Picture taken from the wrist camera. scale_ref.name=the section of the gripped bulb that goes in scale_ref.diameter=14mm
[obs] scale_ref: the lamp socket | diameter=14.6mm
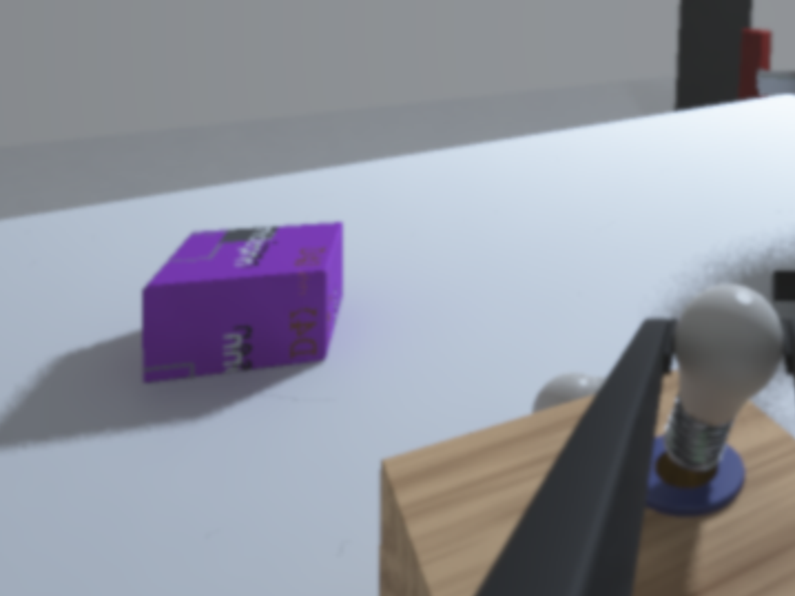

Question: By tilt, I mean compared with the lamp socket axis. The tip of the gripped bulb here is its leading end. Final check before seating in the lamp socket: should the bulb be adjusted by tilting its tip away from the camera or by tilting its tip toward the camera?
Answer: It should be adjusted by tilting its tip 13° toward the camera.
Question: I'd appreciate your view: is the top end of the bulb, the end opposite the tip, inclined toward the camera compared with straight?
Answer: Yes
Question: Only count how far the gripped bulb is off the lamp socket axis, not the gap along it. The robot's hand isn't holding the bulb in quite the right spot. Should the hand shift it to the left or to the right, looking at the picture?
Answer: It should shift it to the left.
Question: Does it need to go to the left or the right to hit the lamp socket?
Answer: left
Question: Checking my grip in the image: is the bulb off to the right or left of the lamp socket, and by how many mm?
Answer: Right, 1.1 mm
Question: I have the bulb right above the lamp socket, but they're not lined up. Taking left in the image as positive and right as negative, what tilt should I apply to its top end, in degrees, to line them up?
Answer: 13°
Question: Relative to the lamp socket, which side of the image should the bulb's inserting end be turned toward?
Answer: Right
